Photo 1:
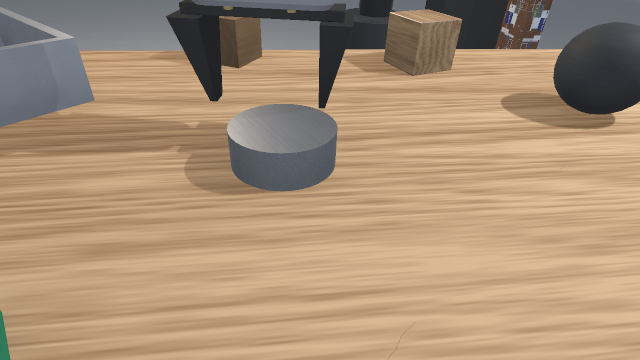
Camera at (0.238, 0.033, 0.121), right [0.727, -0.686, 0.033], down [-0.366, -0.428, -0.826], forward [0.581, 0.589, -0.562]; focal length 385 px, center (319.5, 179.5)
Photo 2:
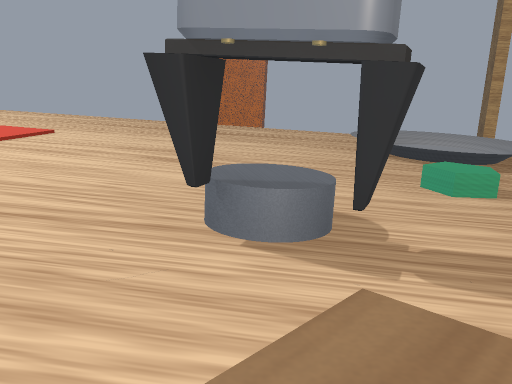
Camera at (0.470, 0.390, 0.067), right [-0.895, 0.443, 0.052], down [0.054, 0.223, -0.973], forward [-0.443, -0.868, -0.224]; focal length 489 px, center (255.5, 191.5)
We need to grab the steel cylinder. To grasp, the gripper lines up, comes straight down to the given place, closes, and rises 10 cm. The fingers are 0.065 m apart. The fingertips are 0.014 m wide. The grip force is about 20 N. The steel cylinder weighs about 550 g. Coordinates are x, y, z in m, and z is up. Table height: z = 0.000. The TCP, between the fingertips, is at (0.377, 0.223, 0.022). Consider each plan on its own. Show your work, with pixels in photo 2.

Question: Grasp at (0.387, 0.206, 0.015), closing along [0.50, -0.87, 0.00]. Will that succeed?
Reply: Open fingertips: (175, 191) and (298, 218)
Their height above the table: 0.015 m
Way in: clear.
The fingers overlap it by 0.008 m from their tips.
They meet a corner or a slope.
That's too steep for friction to hold.
Answer: No

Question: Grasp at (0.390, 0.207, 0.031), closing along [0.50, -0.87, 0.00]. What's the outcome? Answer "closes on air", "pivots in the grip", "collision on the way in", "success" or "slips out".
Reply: Open fingertips: (170, 158) and (296, 180)
Their height above the table: 0.031 m
Way in: clear.
Between the pads: nothing. They close 0.007 m short of it.
Answer: closes on air
